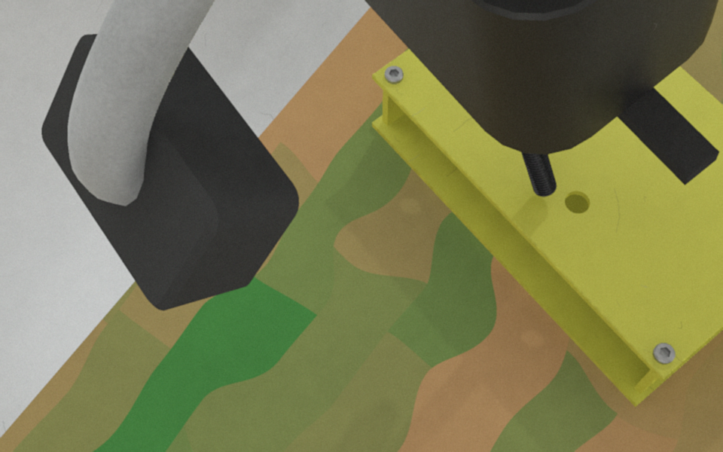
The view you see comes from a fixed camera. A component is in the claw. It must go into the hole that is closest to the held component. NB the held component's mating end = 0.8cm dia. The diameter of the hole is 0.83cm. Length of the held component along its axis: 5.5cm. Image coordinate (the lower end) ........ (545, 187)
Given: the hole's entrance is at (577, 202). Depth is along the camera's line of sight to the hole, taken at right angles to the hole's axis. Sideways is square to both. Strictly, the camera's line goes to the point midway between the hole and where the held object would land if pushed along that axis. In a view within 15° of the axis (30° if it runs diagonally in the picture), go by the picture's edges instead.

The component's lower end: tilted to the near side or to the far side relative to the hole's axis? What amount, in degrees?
Near side, 3°
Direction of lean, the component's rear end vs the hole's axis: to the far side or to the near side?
Far side
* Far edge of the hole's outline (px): (581, 191)
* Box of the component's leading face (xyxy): [533, 178, 556, 197]
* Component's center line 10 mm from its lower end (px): (539, 169)
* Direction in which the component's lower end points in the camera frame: [0.32, 0.55, 0.77]
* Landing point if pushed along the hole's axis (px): (542, 194)
